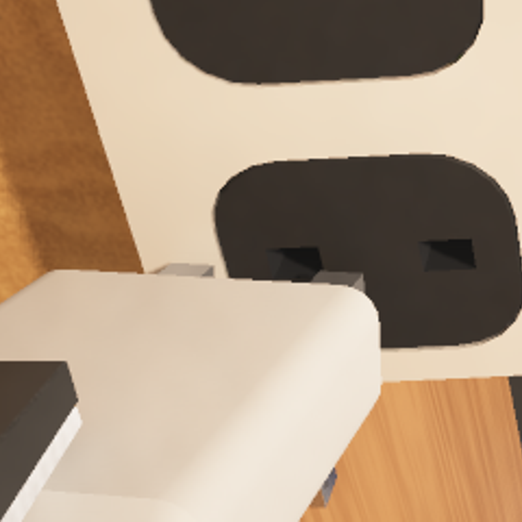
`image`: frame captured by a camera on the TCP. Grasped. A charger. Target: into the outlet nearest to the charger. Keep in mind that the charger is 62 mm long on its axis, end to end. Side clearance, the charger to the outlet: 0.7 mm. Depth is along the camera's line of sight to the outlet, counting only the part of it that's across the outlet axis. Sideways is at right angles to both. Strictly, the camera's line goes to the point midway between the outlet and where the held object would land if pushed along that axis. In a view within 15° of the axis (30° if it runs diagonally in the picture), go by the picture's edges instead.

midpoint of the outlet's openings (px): (371, 259)
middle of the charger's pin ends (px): (269, 279)
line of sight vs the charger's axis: 35°
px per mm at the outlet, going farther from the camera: 5.6
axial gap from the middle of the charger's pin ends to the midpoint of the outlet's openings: 2 mm
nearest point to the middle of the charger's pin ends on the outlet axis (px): (368, 267)
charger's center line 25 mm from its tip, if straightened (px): (203, 412)
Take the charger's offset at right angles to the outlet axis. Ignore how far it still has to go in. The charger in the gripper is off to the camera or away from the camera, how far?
Away from the camera, 8 mm.
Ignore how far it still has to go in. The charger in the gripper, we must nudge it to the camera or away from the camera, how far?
To the camera, 8 mm.
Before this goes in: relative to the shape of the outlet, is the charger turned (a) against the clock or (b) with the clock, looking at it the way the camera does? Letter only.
b
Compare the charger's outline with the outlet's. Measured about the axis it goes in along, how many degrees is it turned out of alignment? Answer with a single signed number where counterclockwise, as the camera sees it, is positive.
-4 degrees
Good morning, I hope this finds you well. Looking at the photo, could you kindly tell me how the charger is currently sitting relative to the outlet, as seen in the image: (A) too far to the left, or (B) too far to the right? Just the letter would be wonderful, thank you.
A
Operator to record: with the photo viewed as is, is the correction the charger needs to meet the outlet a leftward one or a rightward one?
Rightward
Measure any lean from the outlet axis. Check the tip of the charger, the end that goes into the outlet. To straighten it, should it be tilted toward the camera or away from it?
Toward the camera
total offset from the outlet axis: 15 mm
